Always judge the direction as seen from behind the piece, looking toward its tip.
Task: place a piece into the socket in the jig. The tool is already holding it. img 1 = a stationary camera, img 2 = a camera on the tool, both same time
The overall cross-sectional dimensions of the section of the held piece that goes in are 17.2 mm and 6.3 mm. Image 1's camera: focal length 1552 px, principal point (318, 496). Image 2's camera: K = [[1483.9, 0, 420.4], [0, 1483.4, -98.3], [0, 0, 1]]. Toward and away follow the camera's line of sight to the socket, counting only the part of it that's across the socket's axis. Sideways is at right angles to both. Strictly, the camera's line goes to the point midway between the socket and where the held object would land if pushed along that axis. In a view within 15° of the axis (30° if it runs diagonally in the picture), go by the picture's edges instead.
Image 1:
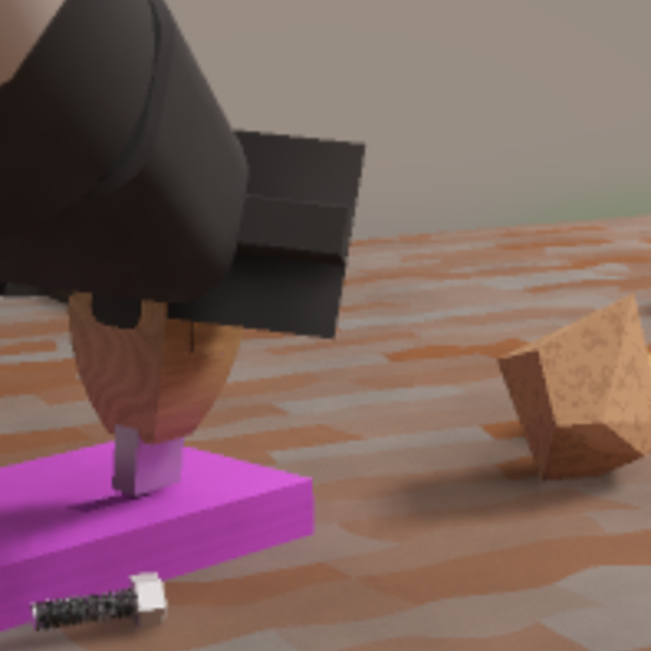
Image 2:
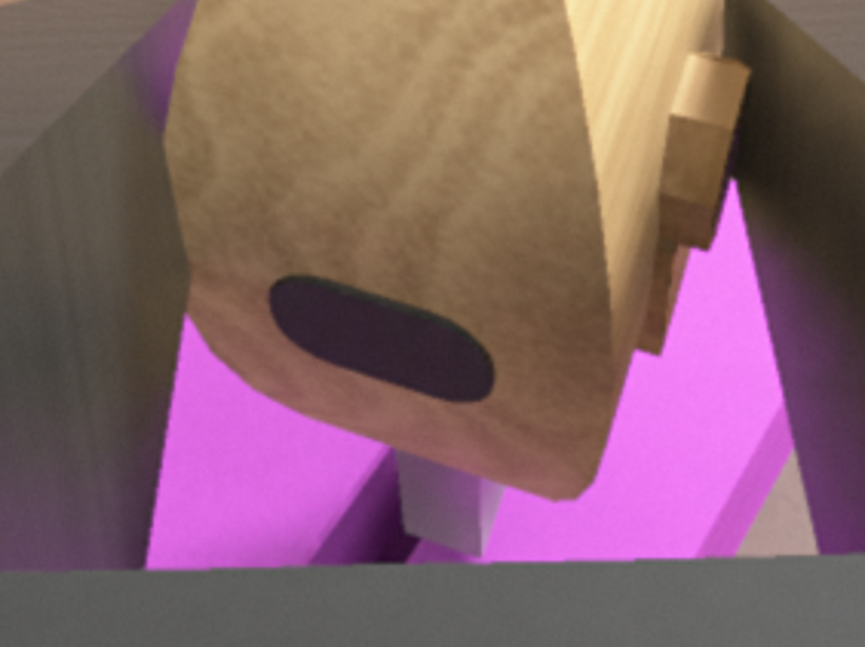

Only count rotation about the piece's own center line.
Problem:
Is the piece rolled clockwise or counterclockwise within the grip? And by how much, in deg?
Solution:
clockwise, 21°
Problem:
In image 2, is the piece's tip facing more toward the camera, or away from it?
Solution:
away
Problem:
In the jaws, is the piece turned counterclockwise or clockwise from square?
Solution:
clockwise
